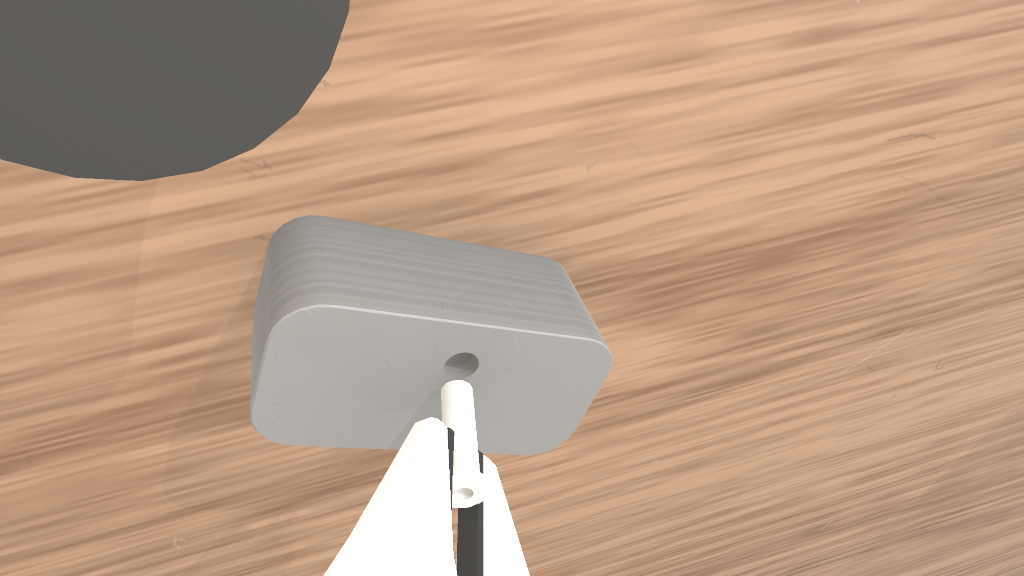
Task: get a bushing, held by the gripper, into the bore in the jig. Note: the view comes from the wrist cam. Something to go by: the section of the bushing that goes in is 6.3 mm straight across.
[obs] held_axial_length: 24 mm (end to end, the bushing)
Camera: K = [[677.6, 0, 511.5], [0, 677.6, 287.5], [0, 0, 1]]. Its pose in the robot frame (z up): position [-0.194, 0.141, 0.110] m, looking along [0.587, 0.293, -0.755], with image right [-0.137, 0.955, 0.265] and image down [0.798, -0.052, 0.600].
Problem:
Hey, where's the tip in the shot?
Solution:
[456, 390]
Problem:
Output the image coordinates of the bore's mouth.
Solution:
[461, 366]
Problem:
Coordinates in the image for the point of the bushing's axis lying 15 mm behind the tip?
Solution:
[460, 452]
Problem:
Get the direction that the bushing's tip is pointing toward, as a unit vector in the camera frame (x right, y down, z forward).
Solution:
[-0.11, -0.63, 0.77]
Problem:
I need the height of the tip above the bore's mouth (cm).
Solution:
0.3
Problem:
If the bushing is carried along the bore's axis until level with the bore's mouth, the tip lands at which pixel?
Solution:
[453, 381]
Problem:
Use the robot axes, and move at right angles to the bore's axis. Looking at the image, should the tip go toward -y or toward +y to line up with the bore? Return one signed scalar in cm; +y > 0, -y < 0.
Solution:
0.1
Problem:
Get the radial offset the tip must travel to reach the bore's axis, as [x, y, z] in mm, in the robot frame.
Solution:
[-4.1, 1.2, 0.0]
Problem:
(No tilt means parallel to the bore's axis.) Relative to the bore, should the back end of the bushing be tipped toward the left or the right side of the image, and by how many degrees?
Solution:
Toward the right side, 9 degrees
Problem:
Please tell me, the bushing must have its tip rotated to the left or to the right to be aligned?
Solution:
To the left.
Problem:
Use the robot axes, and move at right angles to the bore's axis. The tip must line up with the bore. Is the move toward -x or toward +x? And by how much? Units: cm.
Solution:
0.4 cm -x
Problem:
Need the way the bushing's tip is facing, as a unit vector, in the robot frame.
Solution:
[-0.04, 0.15, -0.99]
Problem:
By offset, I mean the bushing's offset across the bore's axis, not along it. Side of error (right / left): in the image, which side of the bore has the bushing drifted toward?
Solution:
Left
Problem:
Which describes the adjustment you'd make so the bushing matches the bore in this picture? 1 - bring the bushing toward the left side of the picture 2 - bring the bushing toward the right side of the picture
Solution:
2
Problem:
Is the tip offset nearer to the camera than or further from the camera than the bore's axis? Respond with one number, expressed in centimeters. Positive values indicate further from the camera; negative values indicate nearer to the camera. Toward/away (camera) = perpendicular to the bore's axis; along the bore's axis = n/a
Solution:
0.4
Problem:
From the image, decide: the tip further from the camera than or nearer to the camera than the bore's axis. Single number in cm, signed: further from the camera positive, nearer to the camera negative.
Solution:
0.4
